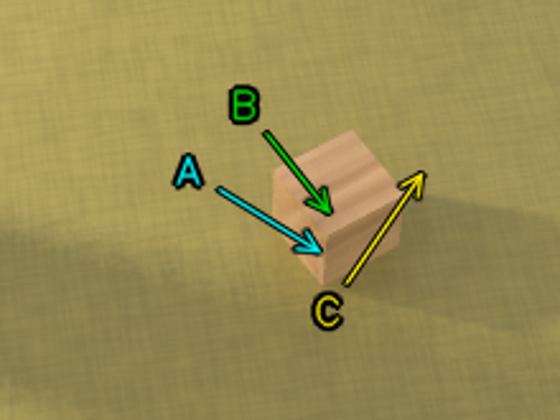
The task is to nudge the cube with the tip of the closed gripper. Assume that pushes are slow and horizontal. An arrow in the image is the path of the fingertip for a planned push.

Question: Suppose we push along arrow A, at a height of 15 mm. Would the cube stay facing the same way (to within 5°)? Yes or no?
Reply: No

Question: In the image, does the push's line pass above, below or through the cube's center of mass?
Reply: Below it

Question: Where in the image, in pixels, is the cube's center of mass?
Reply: (337, 208)
